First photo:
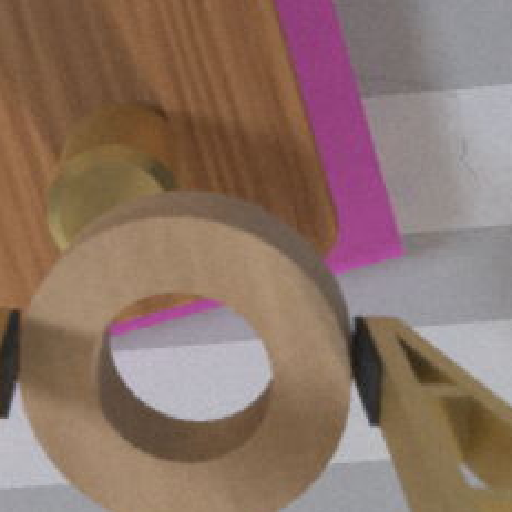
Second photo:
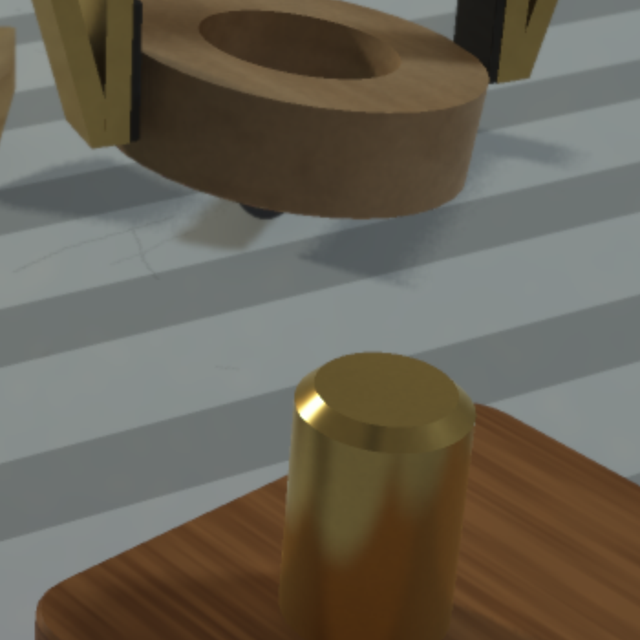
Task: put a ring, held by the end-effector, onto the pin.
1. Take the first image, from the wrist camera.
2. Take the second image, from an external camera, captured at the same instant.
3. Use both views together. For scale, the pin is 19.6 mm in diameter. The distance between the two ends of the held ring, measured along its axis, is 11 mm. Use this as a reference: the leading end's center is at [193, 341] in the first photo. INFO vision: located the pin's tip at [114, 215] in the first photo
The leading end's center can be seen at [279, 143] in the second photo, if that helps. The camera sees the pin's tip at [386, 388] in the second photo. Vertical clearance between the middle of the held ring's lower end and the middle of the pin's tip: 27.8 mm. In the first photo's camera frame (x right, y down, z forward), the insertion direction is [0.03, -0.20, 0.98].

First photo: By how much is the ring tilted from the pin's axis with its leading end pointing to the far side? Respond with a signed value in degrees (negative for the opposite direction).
-1
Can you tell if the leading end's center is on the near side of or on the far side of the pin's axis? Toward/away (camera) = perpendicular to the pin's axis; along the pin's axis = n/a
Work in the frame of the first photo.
far side
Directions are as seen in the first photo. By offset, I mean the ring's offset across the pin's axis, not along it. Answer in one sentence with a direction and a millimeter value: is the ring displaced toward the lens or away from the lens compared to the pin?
It is displaced 6.7 mm away from the lens.
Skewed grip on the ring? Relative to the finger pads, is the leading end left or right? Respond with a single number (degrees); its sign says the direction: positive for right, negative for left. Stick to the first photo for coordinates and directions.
9
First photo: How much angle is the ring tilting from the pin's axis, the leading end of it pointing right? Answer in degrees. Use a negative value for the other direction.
8
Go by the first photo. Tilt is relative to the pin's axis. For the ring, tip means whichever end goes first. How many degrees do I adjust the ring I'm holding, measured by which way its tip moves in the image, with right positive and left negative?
-8°
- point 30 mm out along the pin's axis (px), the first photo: [101, 288]
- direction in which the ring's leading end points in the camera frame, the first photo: [0.17, -0.20, 0.96]
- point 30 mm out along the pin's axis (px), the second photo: [411, 137]
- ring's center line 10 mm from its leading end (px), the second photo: [297, 53]
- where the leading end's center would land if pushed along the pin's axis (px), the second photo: [263, 372]
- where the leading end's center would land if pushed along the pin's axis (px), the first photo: [192, 265]
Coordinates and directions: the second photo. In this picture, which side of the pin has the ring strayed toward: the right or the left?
It has strayed toward the left.
